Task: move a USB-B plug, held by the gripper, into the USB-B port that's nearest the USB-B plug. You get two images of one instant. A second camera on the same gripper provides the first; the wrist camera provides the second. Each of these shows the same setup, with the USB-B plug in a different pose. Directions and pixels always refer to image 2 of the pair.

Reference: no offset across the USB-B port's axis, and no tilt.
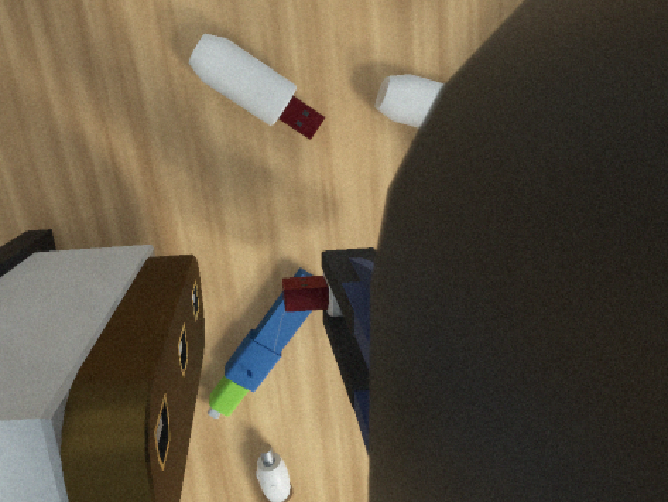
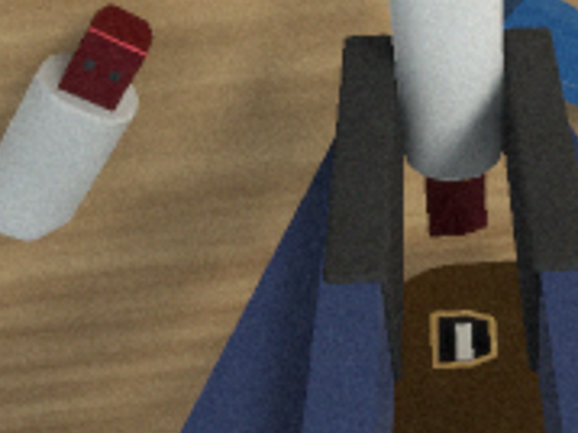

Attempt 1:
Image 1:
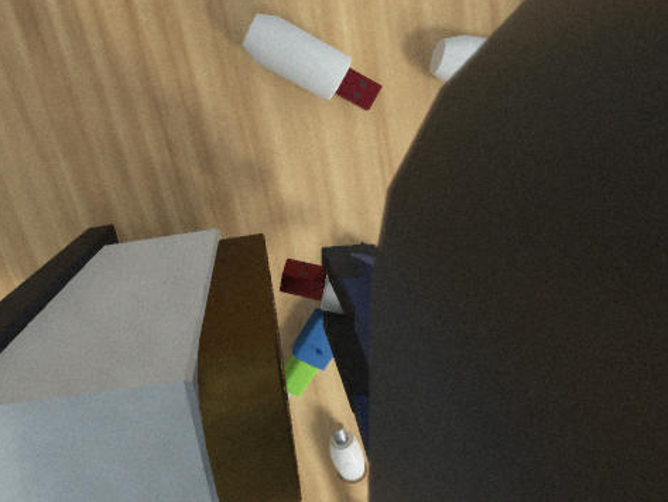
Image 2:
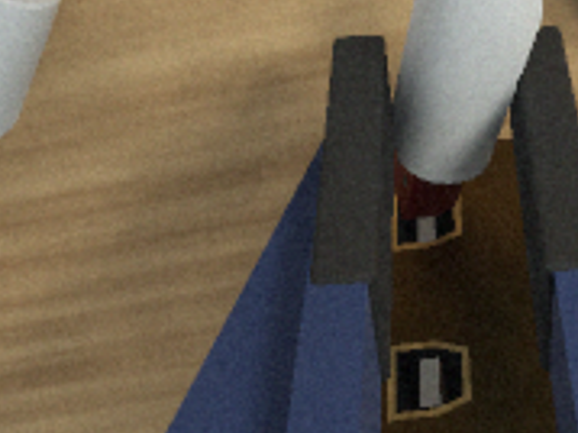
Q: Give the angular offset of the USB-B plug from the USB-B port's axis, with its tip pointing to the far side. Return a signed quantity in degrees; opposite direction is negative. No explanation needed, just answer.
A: 15
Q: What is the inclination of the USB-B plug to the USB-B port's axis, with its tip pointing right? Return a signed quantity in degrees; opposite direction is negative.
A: -15
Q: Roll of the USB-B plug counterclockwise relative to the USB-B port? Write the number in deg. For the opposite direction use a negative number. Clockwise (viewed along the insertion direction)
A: 12
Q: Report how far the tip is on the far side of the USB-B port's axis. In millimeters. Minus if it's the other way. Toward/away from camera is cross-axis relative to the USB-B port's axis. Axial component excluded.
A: 1.4
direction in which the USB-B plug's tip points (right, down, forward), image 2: [-0.22, 0.60, 0.77]

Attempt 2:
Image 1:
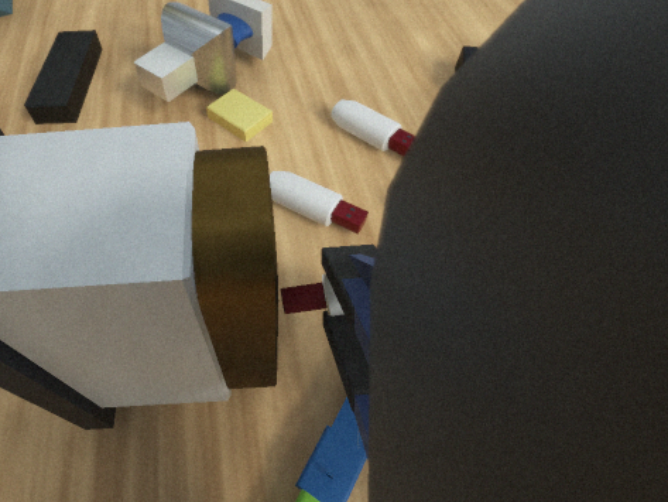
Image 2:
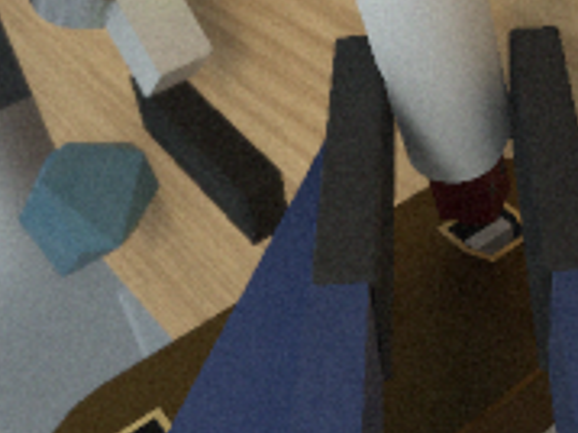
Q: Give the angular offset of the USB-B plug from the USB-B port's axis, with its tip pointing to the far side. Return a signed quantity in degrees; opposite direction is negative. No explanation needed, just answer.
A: 7
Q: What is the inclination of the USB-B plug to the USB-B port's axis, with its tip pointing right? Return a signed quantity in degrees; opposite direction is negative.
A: 8
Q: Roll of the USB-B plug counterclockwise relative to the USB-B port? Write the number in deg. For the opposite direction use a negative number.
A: 26
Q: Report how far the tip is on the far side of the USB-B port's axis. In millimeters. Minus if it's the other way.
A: 1.3
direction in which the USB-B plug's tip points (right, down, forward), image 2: [0.15, 0.67, 0.73]

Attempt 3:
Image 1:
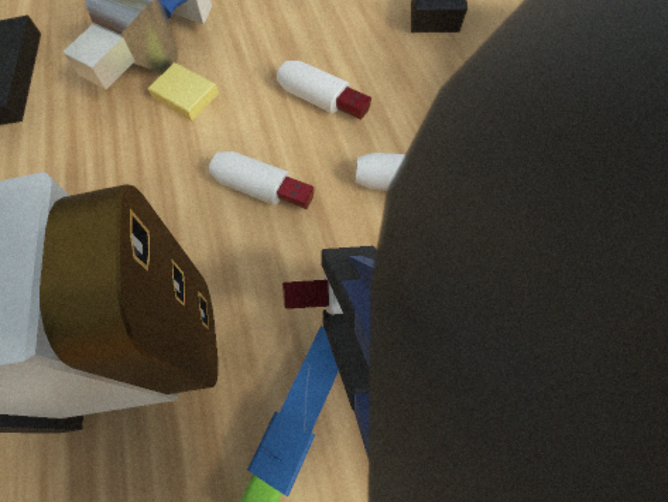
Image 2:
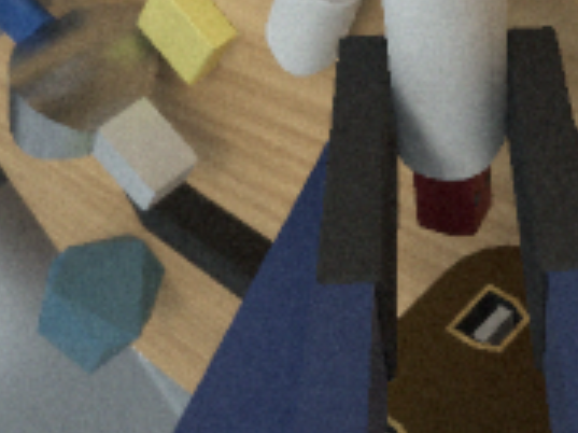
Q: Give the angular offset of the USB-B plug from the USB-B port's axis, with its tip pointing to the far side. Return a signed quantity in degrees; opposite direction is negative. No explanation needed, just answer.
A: 0
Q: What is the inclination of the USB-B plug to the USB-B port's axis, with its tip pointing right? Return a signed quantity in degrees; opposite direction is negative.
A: -8
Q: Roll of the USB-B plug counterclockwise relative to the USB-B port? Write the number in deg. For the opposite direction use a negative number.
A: 18
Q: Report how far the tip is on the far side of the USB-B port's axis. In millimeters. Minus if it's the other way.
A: -0.8
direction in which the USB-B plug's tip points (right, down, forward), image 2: [0.01, 0.77, 0.64]
